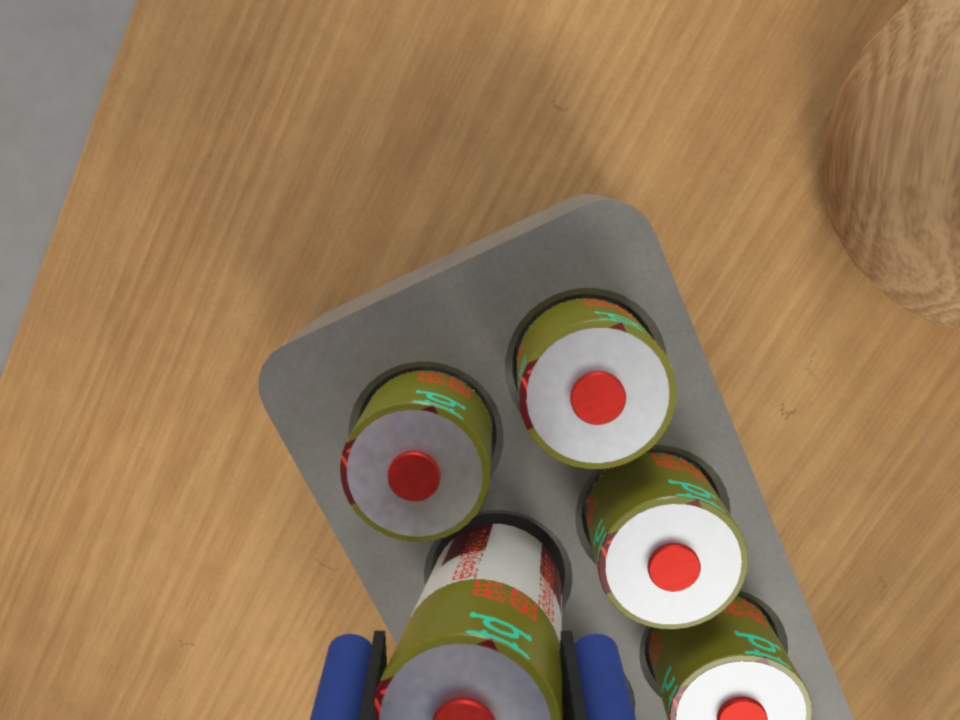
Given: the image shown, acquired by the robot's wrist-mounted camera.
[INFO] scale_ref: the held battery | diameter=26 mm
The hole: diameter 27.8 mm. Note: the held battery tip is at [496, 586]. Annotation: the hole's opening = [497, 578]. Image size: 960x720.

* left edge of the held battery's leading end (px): [433, 582]
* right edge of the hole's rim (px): [565, 580]
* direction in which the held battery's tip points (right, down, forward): [0.12, -0.06, 0.99]
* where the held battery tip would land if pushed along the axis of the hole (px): [496, 579]
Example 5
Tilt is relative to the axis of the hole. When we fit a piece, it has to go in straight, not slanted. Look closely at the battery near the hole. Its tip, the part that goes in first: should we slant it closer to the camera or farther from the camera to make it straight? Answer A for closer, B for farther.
A
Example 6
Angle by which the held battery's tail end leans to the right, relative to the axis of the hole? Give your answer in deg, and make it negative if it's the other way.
-4
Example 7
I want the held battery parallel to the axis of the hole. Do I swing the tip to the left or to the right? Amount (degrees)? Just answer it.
4° left
